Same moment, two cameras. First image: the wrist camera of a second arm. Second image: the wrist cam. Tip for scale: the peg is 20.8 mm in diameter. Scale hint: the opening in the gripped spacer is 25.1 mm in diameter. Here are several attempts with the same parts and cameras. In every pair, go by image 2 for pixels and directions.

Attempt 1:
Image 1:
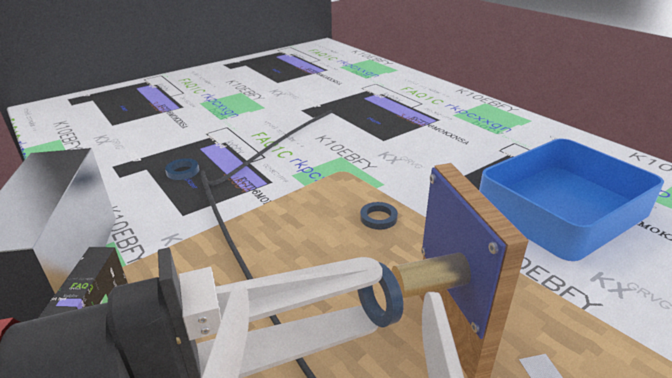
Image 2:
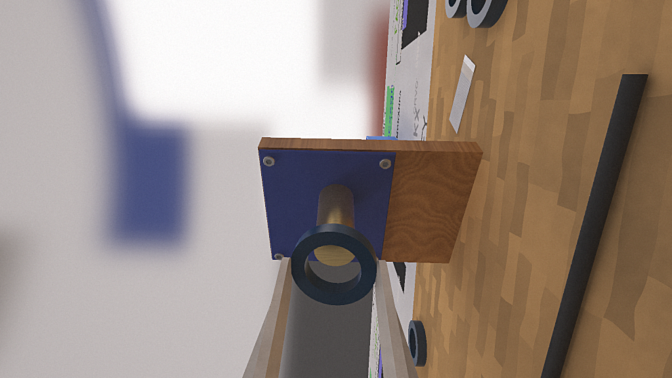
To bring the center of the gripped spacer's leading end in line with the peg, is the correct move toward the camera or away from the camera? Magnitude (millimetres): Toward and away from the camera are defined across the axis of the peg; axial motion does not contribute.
away, 5.6 mm
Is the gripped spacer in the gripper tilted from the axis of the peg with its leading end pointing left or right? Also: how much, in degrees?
right, 7°
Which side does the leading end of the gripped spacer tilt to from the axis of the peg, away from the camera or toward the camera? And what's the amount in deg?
away, 14°
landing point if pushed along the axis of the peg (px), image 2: (335, 243)
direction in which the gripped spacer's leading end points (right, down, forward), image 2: [0.15, -0.37, 0.92]
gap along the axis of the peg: 10.9 mm

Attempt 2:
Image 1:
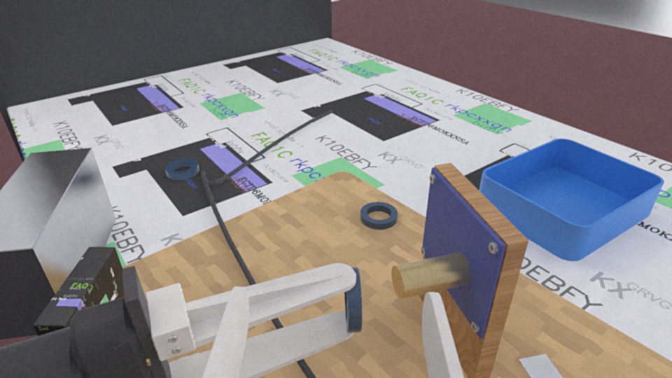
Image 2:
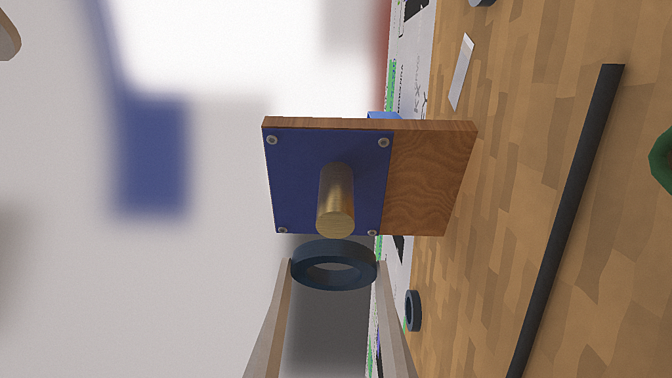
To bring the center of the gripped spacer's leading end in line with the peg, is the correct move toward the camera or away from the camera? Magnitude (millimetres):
away, 6.7 mm
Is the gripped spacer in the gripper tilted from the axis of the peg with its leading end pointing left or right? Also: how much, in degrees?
0°
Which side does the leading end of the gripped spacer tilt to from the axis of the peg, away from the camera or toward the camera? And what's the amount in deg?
toward, 13°
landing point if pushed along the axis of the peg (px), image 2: (335, 216)
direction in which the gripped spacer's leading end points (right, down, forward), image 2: [0.04, -0.80, 0.60]
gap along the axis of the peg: 27.3 mm
